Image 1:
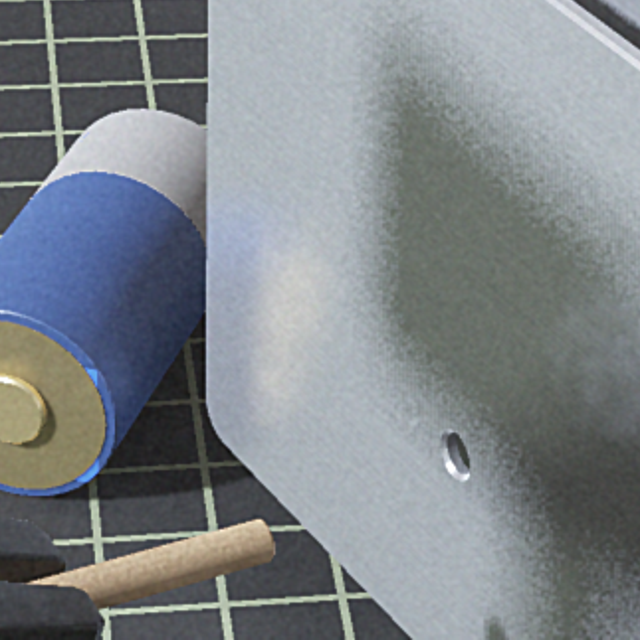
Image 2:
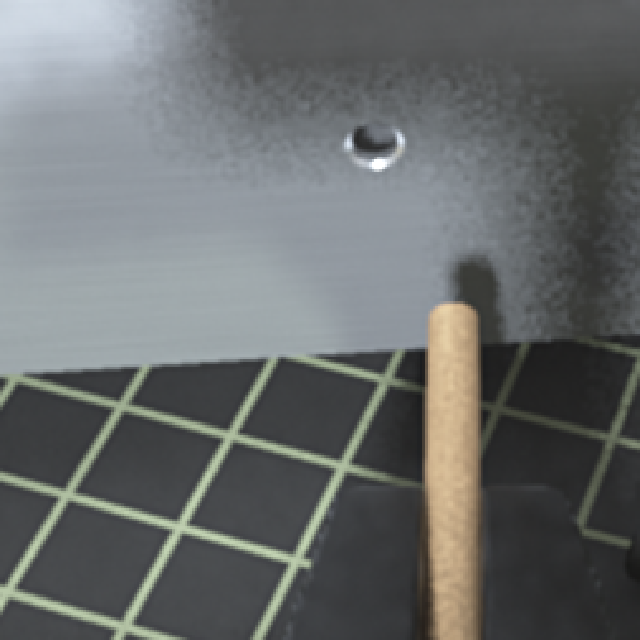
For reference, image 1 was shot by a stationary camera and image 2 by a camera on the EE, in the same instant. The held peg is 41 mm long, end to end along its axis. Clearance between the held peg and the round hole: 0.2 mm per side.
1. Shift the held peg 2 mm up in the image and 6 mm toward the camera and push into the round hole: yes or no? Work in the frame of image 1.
No. That move goes the wrong way. Swing the held peg's rear end 4° down in the image and 4° toward the camera, pivoting on its tip. Move the held peg 2 mm up in the image and 6 mm away from the camera. Then push it straight in.
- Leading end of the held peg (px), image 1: [267, 539]
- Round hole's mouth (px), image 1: [455, 455]
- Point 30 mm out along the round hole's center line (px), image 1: [194, 545]
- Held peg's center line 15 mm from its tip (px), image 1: [121, 580]
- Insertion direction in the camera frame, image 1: [0.82, -0.23, 0.52]
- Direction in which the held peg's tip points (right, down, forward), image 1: [0.87, -0.19, 0.46]
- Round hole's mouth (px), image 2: [374, 145]
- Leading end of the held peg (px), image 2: [453, 317]
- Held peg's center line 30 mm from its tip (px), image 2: [451, 615]
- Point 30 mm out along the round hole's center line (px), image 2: [394, 385]
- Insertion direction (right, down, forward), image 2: [-0.09, -0.78, 0.62]
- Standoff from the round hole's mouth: 25 mm
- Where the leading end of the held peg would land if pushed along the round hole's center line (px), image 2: [430, 123]
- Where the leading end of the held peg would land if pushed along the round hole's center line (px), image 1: [484, 463]
